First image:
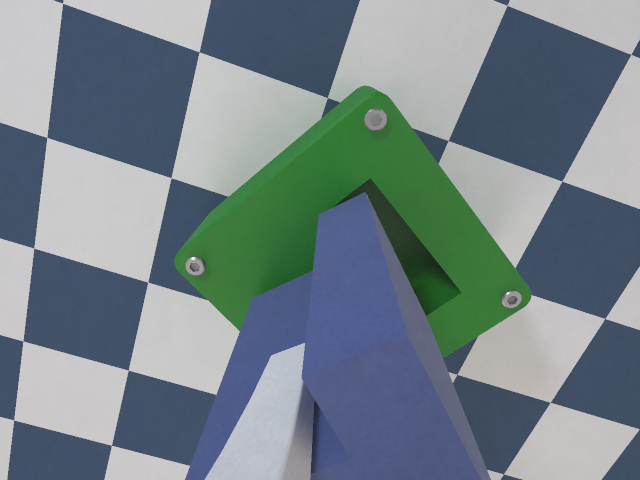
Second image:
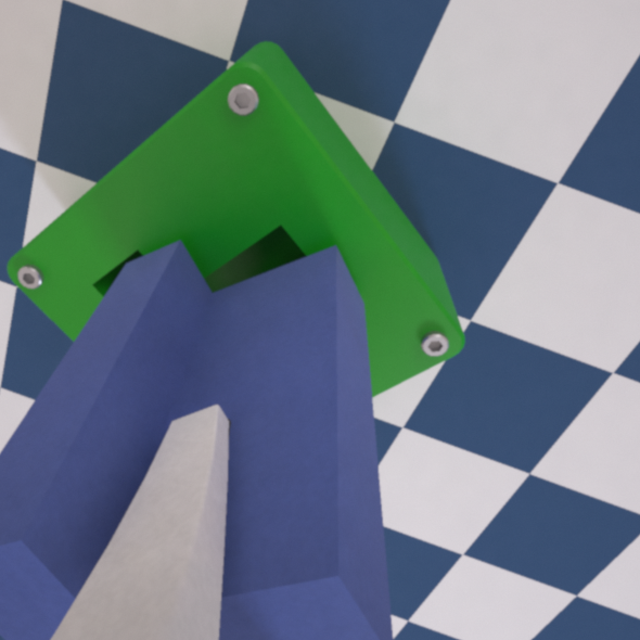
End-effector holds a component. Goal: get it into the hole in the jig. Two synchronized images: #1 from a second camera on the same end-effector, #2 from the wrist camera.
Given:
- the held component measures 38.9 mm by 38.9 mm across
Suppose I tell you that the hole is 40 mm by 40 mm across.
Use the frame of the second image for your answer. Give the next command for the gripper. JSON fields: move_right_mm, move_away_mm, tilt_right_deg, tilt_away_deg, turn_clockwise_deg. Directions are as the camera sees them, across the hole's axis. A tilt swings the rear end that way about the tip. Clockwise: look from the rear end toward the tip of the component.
{"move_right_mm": -6.4, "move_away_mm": 2.7, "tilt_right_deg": -1, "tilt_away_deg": -2, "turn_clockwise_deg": -12}

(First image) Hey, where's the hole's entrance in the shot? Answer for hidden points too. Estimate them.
(355, 282)

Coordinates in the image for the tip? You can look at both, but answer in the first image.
(329, 289)

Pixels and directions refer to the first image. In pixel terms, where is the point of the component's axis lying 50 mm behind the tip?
(327, 429)

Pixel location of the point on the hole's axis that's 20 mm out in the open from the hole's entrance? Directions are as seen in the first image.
(360, 323)

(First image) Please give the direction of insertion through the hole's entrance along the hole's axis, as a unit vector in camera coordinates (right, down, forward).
[0.01, -0.36, 0.93]

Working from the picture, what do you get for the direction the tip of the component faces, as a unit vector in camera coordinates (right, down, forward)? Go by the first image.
[0.02, -0.33, 0.94]

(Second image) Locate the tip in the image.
(258, 308)

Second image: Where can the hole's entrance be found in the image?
(225, 305)

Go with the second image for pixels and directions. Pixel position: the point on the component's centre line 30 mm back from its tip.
(236, 413)

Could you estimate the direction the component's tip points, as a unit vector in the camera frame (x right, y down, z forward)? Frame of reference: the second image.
[0.14, -0.48, 0.87]

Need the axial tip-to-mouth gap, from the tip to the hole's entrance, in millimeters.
2.1 mm

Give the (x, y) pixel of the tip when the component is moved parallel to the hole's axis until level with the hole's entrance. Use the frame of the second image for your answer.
(259, 303)

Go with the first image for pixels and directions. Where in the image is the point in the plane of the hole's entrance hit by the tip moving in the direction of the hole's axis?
(329, 286)

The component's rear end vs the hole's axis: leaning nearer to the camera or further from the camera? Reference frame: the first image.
nearer
